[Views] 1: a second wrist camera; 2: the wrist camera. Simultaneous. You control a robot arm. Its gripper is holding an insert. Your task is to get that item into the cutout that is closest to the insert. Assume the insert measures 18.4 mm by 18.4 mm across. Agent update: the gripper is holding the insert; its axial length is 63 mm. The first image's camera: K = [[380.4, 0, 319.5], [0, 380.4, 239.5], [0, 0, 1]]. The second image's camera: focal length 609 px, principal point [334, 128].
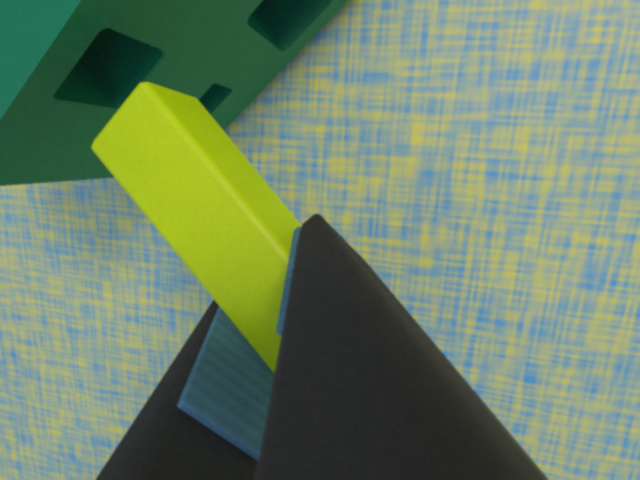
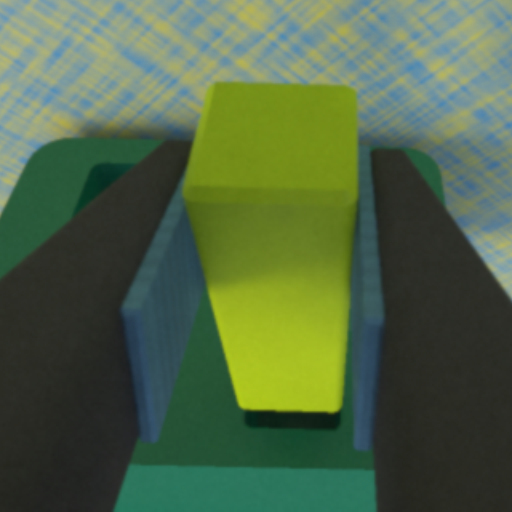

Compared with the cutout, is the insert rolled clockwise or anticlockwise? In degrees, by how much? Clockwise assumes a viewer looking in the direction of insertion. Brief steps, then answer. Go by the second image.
Across its tip, its midline runs from [250, 359] to [336, 362]
Matched to the cutout, that would run from [250, 360] to [336, 361]
So it's rolled about 1° clockwise
Final answer: 1° clockwise

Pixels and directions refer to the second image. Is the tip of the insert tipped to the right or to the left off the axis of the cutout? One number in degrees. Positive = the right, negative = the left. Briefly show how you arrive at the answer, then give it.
Tip at [293, 361]
50 mm back along its center line: [281, 199]
If it were straight, that would be at [288, 187]
The difference has a component of 7.5 px to the left
At about 7.83 px/mm, that's 7.5 / 7.83 = 1.0 mm
Its rear end leans asin(1.0 / 50) = 1° that way, so its tip points to the right
Final answer: 1

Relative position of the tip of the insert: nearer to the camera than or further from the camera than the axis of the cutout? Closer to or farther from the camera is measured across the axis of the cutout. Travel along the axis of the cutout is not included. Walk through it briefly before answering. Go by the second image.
The second image: tip at [293, 361], cutout at [295, 379]
The first image: tip at [144, 118], cutout at [113, 75]
Let g be the gap along the axis, d the offset away from the second image's camera, and s the offset to the right in the second image
s ≈ -0.2 mm
In the second image it looks 3.2 mm out along the axis: 0.4 g + 0.92 d = 3.2
In the first image it looks 9.4 mm out along the axis: 0.84 g + 0.47 d + 0.28 s = 9.4
Solving: g = 12.3 mm, d = -1.9 mm
Final answer: Nearer

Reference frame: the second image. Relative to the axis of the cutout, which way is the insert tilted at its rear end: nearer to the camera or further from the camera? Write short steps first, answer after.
If it were straight, the insert would be seen about 25° from end-on
It's seen about 23° from end-on
Its rear end leans 25 - 23 = 2° nearer to the camera, so its tip points further from the camera
Final answer: Nearer

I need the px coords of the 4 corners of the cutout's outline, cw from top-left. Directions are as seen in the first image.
[104, 27], [166, 53], [120, 110], [52, 100]

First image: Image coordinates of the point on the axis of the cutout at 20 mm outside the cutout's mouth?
[173, 146]

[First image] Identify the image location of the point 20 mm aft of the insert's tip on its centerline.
[204, 190]

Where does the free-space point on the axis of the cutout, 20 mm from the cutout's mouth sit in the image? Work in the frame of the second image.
[293, 331]

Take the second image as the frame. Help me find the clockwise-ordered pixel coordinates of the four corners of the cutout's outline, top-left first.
[253, 335], [341, 337], [341, 429], [243, 427]

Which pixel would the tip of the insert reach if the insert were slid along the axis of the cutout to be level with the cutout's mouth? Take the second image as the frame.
[294, 388]

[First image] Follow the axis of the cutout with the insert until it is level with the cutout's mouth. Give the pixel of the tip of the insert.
[107, 73]

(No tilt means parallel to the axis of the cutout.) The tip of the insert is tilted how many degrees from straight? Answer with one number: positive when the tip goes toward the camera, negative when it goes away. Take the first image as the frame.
-2°

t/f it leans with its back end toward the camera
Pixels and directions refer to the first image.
true

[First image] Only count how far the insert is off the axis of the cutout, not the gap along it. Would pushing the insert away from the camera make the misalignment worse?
No

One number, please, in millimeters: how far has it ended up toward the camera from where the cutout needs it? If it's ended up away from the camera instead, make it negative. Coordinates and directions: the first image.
+1.7 mm
